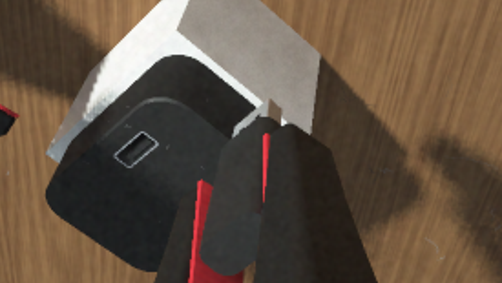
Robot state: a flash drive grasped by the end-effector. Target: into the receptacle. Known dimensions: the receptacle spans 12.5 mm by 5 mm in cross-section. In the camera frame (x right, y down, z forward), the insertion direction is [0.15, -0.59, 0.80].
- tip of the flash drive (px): (258, 118)
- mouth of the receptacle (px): (135, 150)
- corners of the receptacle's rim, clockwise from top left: (114, 156), (142, 132), (157, 143), (129, 167)
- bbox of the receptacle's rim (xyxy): [114, 132, 157, 167]
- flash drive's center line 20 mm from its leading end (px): (251, 163)
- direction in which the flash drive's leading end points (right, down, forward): [0.09, -0.46, 0.89]
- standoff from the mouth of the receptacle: 4.1 mm
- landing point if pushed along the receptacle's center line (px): (260, 107)
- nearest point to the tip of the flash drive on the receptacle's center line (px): (131, 160)

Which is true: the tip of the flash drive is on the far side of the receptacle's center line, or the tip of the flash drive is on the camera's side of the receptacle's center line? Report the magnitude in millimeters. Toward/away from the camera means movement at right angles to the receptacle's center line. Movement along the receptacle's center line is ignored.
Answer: 26.0 mm to the camera's side

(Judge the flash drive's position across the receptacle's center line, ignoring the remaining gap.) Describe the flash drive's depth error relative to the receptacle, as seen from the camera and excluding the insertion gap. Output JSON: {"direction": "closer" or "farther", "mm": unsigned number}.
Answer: {"direction": "closer", "mm": 26.0}

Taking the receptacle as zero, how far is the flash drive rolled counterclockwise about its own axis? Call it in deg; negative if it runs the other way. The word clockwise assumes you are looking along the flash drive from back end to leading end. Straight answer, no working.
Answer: -1

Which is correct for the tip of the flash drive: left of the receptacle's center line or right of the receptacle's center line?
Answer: right

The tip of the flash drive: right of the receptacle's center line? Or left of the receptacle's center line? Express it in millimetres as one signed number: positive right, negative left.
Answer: 26.8

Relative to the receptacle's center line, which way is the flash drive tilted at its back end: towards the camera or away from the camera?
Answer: towards

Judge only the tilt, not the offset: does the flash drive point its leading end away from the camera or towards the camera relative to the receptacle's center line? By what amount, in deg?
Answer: 10 deg away
